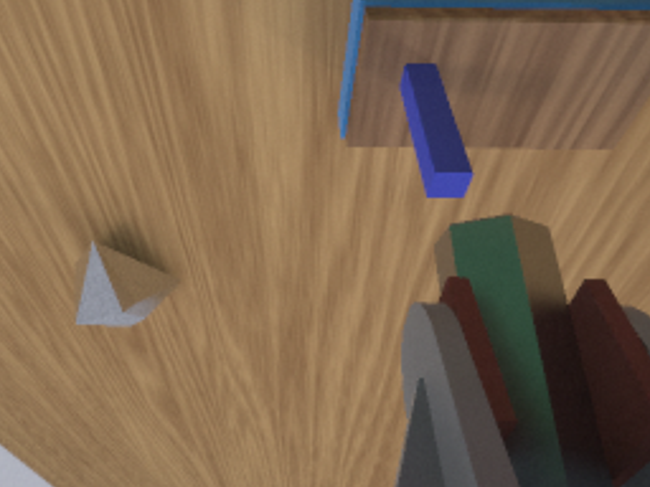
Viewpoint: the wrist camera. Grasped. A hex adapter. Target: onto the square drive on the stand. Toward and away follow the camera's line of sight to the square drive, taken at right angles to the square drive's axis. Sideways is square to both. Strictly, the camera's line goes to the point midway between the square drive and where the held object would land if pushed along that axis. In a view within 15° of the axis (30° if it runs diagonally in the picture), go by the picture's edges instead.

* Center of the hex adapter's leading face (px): x=488, y=234
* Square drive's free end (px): x=449, y=185
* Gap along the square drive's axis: 19.1 mm
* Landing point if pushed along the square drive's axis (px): x=453, y=129
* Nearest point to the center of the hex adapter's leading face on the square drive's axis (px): x=479, y=288

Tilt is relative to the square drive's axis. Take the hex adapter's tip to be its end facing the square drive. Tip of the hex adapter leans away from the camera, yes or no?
No

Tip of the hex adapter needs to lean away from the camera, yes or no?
Yes

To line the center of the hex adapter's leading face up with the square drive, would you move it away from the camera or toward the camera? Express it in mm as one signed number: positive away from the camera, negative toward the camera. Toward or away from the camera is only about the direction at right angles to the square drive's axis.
12.5

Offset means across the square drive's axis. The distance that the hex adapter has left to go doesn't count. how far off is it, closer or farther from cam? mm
closer, 12.5 mm

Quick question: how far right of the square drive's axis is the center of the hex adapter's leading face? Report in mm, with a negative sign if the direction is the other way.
3.0

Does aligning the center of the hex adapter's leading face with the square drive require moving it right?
No

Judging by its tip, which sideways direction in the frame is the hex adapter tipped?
Right

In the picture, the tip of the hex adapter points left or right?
right
